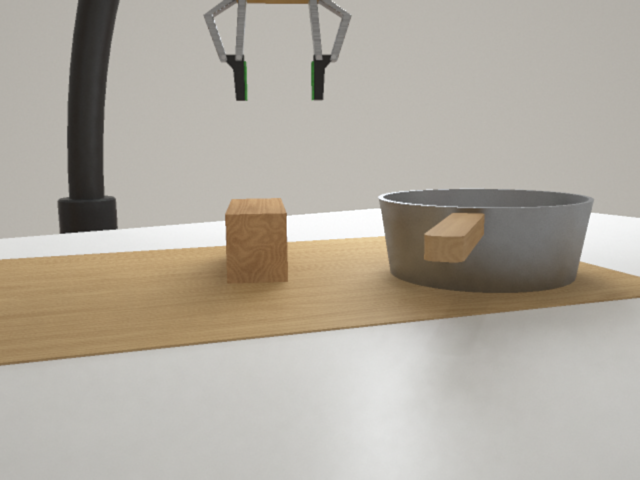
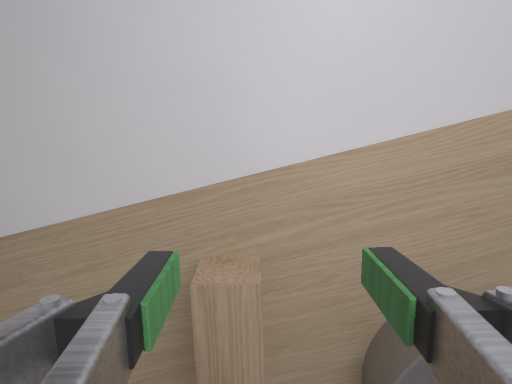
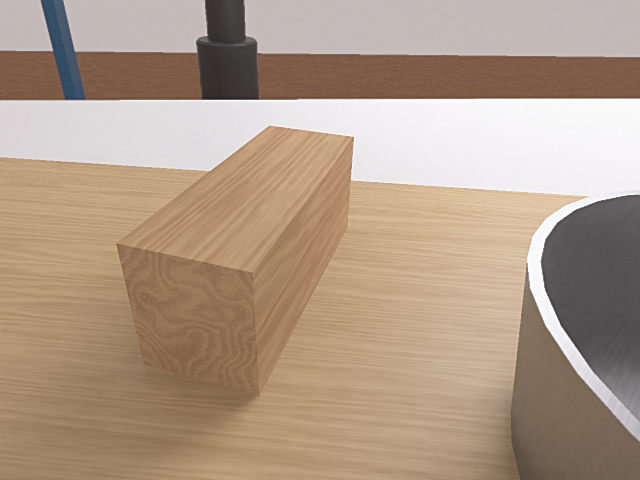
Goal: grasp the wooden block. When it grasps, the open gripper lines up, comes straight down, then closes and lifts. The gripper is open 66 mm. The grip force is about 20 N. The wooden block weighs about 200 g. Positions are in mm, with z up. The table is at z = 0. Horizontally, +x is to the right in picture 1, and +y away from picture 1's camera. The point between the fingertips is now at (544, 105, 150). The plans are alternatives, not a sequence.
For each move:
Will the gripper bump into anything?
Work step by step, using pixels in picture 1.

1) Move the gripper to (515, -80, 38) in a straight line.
Path of the gripper's tip: (279, 100) to (229, 236)
Height above the table: 150 mm to 38 mm
After 187 mm, a finger hits the wooden block at (280, 209).
Answer: Yes.

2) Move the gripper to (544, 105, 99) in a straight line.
Path of the gripper's tip: (279, 100) to (280, 150)
Height above the table: 150 mm to 99 mm
Nothing is in the way.
Answer: No.

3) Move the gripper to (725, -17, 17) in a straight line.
Path of the gripper's tip: (279, 100) to (482, 245)
Height above the table: 150 mm to 17 mm
After 169 mm, a finger hits the pan at (439, 189).
Answer: Yes.

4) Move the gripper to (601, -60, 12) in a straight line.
Path of the gripper's tip: (279, 100) to (341, 262)
Height above the table: 150 mm to 12 mm
After 156 mm, a finger hits the wooden block at (281, 206).
Answer: Yes.
